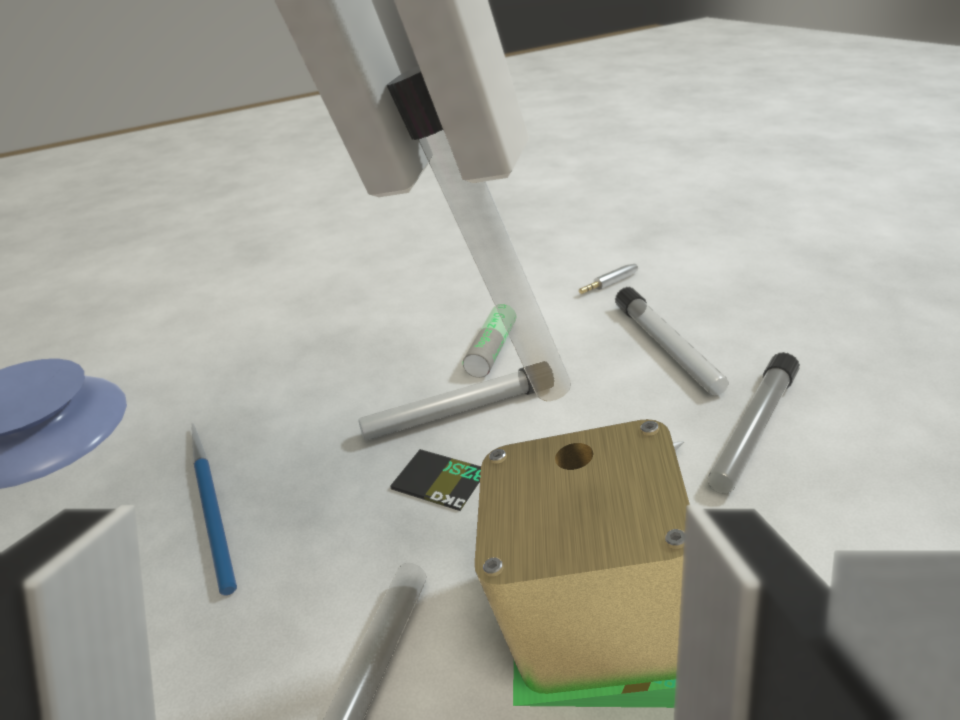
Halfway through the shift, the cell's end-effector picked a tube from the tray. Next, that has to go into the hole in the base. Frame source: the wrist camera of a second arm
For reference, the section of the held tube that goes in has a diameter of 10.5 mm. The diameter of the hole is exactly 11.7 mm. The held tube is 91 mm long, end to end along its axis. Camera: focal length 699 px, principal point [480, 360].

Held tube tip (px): [554, 390]
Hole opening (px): [573, 456]
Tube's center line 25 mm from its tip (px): [522, 317]
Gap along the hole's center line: 25 mm
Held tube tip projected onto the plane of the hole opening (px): [573, 456]

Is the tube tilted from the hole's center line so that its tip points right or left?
Right

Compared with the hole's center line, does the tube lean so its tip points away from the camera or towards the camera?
Towards

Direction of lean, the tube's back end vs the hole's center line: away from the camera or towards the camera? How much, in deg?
2.6° away
